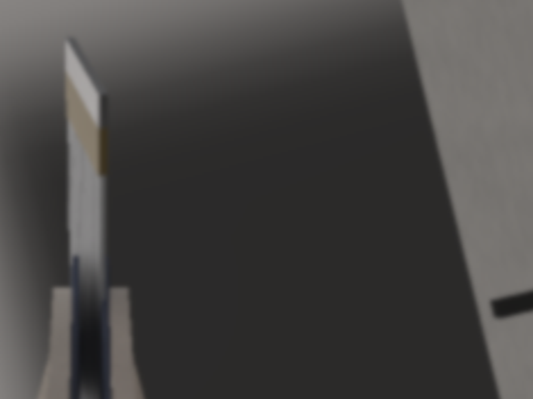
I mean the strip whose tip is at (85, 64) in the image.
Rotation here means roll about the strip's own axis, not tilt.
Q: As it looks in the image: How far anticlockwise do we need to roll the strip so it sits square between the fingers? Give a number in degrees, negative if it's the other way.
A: -14
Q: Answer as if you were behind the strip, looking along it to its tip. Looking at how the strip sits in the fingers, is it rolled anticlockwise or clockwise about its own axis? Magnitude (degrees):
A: 14° clockwise
